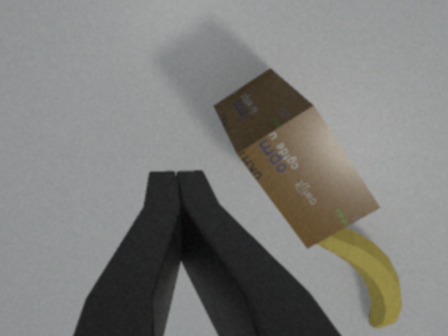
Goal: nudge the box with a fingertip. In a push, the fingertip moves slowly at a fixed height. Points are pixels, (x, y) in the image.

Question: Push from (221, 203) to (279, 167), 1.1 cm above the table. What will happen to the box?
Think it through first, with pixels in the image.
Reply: In the image, it goes mostly right.
The center of mass is at (287, 151). Projected to the push's height, it's at (274, 133).
The push's line passes below the center of mass.
Pushing right, below the center of mass, turns it counterclockwise.
Answer: It slides, and turns counterclockwise by about 35° (seen from above).
